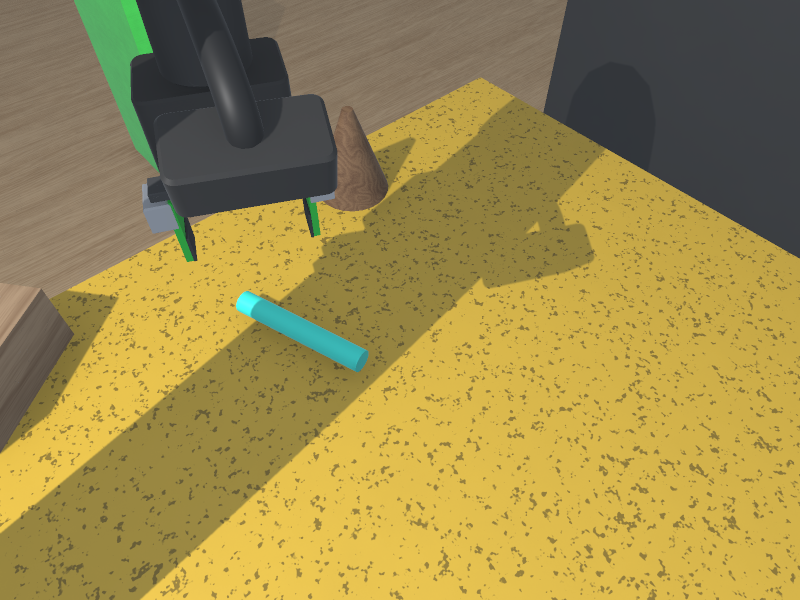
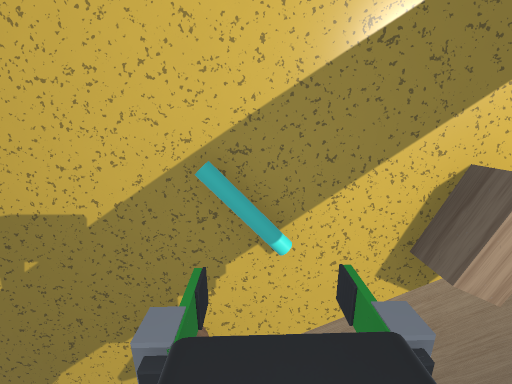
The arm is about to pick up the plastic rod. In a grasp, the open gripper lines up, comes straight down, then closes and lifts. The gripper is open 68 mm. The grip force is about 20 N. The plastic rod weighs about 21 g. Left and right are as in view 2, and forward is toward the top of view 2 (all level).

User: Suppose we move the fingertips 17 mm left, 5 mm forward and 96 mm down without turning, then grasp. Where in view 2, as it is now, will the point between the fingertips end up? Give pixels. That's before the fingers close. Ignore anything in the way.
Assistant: (244, 211)

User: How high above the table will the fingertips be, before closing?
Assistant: 6 mm

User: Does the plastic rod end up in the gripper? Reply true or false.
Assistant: true

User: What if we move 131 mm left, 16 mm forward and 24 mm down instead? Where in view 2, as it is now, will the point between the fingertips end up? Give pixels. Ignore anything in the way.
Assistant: (48, 235)

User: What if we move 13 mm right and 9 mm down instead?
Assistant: (294, 272)
